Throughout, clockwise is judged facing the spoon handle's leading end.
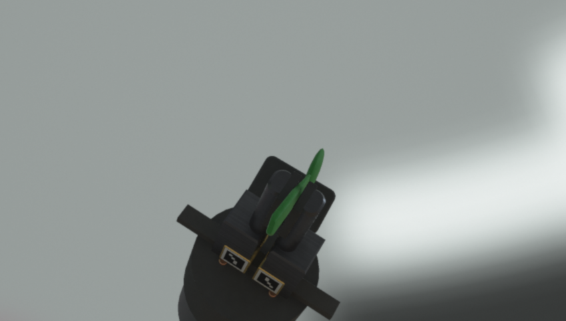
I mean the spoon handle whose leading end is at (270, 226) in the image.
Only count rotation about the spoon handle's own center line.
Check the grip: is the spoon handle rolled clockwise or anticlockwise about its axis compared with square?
Anticlockwise
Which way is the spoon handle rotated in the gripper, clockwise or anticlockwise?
Anticlockwise
